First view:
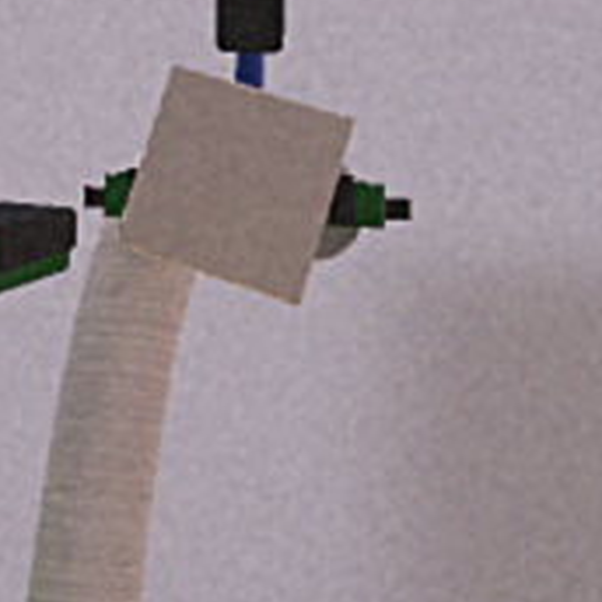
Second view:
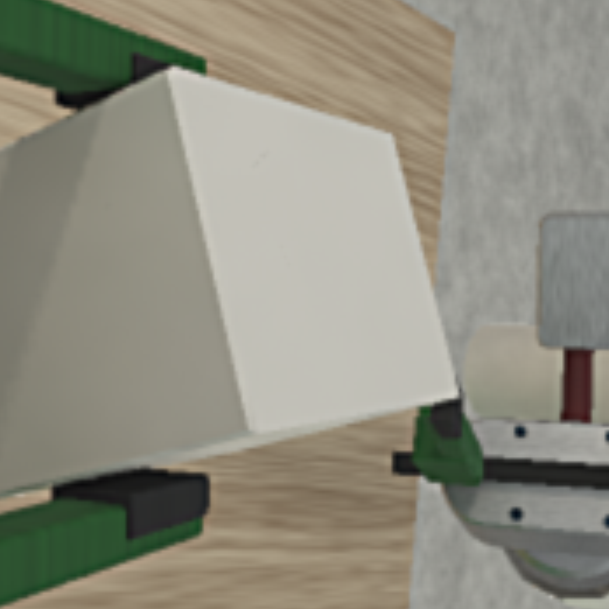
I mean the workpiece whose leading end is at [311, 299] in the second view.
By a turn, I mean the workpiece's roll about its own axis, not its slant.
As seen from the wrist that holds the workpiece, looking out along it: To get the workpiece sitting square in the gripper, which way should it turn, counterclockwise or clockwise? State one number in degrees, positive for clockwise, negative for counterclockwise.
16
